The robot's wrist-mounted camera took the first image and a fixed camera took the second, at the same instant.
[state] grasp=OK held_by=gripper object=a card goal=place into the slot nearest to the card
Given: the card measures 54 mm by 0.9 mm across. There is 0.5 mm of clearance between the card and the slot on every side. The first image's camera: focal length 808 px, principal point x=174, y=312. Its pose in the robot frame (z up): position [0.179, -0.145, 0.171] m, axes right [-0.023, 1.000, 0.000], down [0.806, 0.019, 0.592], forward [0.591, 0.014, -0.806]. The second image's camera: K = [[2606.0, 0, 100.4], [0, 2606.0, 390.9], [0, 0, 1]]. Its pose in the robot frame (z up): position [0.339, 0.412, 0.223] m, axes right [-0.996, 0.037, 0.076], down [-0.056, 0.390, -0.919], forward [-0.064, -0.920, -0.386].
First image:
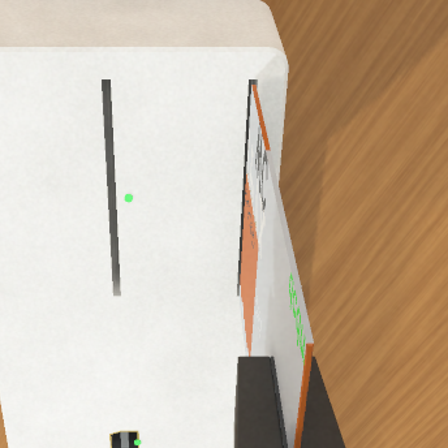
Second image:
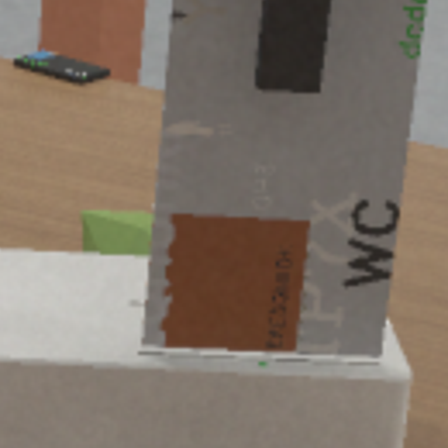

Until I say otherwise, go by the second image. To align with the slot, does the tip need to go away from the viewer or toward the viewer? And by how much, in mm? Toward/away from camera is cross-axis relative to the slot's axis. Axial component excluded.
Toward, 0.1 mm
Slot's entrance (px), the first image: x=246, y=197
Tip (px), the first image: x=246, y=200
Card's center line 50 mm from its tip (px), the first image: x=267, y=336
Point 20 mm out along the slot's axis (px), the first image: x=253, y=243
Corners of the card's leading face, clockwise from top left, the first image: x=251, y=90, x=255, y=90, x=243, y=293, x=239, y=293
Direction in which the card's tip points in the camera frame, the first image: [0.00, -0.59, 0.81]
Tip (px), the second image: x=261, y=351
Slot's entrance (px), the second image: x=260, y=358
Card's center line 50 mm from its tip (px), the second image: x=284, y=137
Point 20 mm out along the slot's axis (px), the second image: x=269, y=274
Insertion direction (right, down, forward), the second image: [-0.08, 0.92, 0.39]
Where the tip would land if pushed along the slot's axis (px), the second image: x=261, y=358
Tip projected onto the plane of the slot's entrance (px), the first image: x=246, y=197
